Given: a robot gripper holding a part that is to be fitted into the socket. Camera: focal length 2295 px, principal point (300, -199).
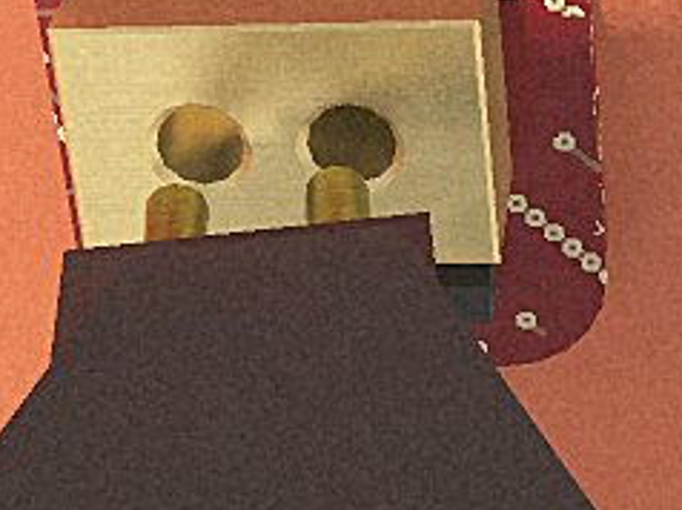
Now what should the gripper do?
Swing the part's back end 10 degrees to the left, pivoting on its tip. Then push it straight in.
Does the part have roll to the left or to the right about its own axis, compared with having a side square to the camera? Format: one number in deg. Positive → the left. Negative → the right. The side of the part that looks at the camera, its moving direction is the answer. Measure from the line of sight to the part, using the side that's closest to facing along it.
+7
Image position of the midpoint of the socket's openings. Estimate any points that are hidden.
(273, 149)
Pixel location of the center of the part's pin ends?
(256, 201)
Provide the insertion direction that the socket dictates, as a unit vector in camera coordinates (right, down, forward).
[0.15, -0.39, 0.91]
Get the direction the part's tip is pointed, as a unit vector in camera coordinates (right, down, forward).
[-0.02, -0.40, 0.92]
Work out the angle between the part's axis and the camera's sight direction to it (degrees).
34 degrees
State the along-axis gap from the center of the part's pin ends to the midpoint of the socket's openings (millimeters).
7 mm
